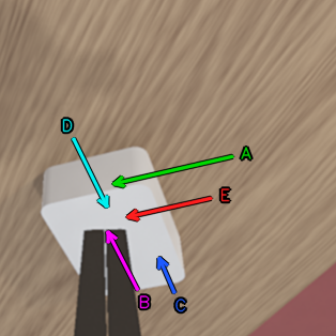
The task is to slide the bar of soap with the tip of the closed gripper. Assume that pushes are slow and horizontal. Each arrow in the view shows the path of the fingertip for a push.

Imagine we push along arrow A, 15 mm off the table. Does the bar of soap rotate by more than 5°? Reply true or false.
true
